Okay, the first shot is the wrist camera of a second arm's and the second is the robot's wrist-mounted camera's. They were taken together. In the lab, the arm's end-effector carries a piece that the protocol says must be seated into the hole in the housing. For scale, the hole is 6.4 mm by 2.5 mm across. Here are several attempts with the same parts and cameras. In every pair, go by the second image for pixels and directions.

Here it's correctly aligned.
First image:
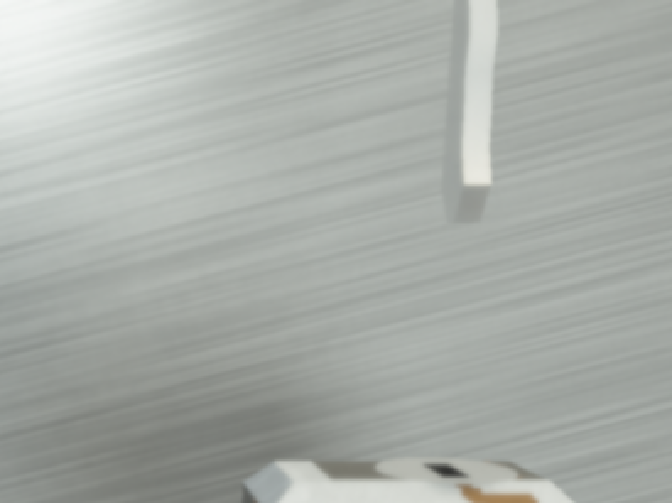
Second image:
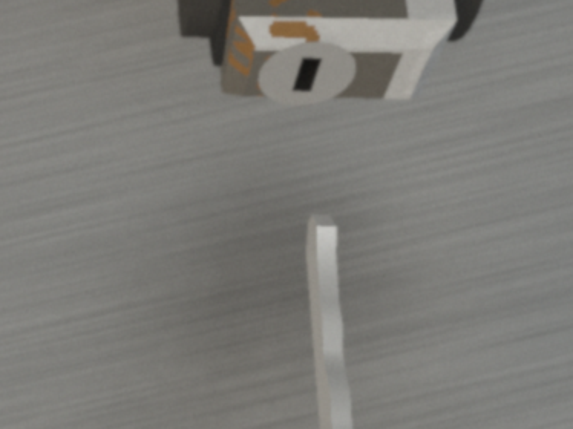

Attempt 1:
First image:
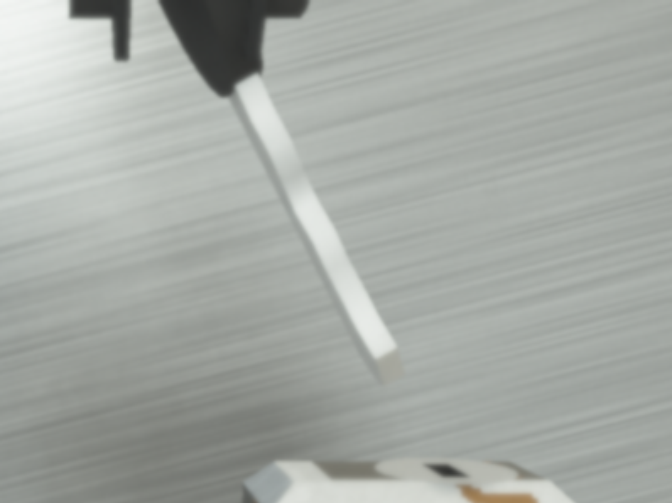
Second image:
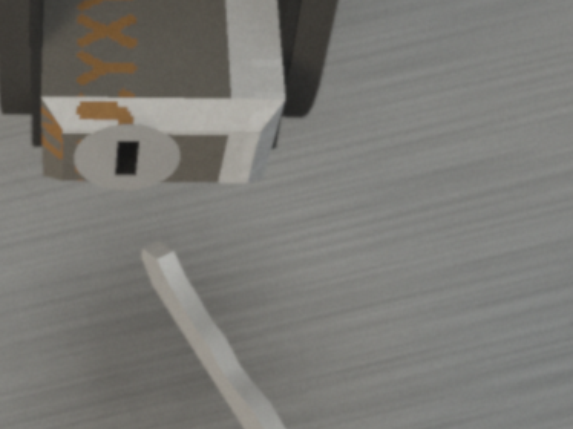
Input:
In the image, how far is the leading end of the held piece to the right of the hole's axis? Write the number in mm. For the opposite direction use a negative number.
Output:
2.5
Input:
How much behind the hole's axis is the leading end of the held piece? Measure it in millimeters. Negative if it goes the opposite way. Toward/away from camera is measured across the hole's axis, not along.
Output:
7.8
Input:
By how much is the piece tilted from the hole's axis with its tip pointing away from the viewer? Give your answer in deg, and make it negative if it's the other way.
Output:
-5
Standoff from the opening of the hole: 7.2 mm
